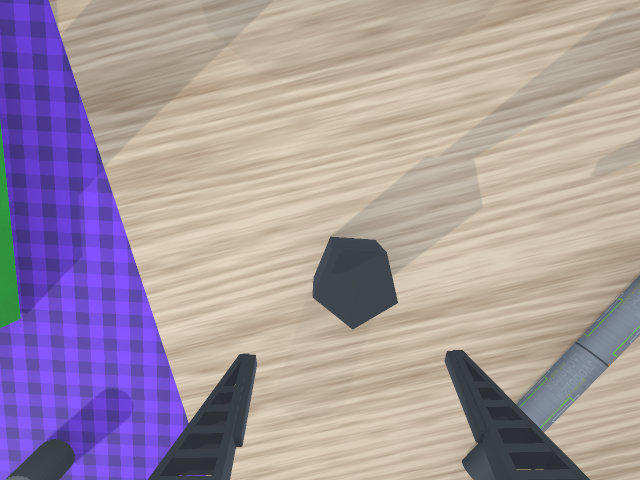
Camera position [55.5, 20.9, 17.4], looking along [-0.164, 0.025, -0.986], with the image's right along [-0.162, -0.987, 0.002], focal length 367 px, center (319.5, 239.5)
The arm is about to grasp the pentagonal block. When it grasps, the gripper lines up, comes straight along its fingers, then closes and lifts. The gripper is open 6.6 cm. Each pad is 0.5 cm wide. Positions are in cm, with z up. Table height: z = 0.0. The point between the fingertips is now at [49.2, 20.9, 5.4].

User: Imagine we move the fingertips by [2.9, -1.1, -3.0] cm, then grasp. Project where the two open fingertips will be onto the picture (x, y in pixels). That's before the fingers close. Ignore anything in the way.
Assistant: [282, 255] and [440, 252]

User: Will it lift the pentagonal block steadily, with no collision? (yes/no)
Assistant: yes

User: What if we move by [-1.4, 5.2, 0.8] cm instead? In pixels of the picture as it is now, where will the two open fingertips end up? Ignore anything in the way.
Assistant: [109, 430] and [304, 427]

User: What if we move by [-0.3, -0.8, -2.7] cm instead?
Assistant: [287, 332] and [443, 330]

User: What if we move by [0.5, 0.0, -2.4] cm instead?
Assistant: [263, 318] and [423, 316]

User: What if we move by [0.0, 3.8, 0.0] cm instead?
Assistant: [150, 375] and [337, 372]

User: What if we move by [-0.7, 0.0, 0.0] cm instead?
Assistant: [260, 377] and [447, 373]

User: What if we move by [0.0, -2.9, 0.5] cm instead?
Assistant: [339, 352] and [536, 349]
